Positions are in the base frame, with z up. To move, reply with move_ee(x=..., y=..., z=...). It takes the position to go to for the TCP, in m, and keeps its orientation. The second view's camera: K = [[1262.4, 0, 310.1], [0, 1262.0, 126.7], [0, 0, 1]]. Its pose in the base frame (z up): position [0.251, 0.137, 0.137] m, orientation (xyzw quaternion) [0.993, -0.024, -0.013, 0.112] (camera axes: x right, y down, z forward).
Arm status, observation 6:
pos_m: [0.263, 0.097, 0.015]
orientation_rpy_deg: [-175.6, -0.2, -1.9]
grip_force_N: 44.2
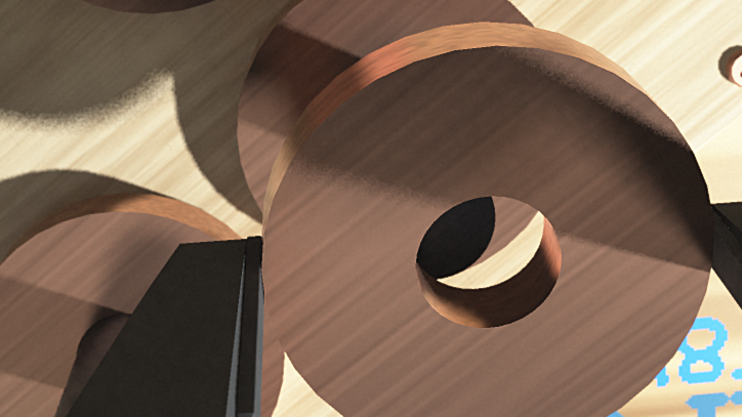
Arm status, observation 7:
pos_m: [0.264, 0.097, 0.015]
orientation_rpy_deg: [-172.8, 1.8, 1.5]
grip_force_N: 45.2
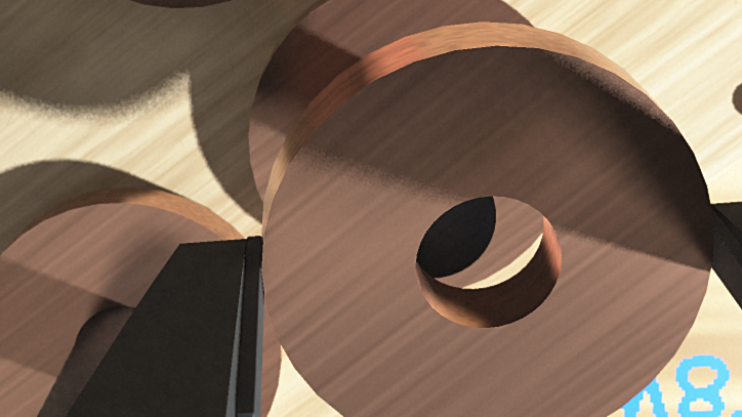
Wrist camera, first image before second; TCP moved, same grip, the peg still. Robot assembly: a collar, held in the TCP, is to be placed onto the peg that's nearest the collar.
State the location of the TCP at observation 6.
[0.263, 0.097, 0.015]
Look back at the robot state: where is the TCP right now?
[0.264, 0.097, 0.015]
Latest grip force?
45.2 N
